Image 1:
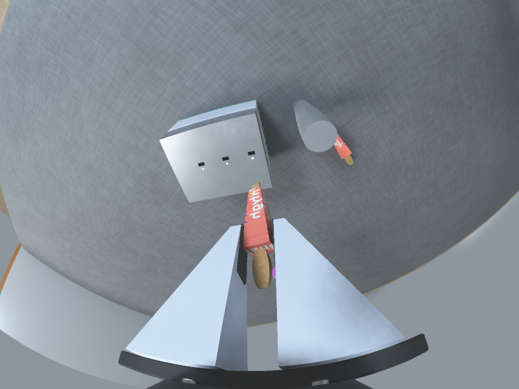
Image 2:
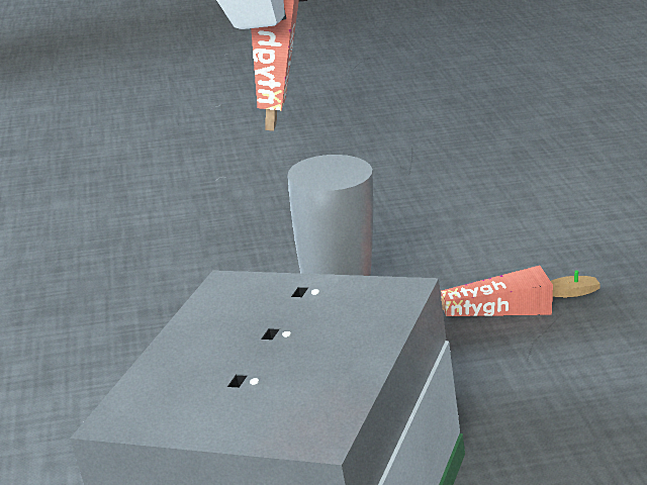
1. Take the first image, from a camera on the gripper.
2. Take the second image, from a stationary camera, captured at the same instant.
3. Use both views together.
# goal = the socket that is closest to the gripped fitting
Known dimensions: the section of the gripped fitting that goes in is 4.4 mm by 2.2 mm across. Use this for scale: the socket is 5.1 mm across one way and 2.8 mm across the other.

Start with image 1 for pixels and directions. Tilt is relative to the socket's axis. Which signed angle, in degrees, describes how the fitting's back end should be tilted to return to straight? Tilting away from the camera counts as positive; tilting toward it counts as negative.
-12°
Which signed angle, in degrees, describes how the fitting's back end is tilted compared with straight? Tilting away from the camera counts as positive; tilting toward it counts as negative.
+12°
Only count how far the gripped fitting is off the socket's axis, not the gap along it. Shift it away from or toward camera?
Away
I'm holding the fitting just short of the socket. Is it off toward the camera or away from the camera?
It's off toward the camera.
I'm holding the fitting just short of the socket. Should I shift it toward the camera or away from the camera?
I should shift it away from the camera.
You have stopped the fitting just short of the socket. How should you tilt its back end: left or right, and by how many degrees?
Left, 3°
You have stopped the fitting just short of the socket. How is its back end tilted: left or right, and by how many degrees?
Right, 3°
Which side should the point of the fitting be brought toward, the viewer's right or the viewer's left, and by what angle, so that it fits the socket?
The viewer's right, 3°
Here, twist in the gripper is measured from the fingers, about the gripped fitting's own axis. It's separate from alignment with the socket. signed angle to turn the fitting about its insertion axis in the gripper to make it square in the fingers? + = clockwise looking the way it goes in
+13°
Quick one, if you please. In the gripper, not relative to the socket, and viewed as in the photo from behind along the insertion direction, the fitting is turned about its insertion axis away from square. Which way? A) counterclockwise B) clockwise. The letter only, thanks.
A
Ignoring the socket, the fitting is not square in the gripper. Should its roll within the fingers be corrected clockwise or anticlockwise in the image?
Clockwise
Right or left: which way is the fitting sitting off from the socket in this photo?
right
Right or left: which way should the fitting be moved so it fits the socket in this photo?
left
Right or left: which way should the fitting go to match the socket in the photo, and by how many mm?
Left, 3.6 mm
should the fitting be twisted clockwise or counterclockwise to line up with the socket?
clockwise
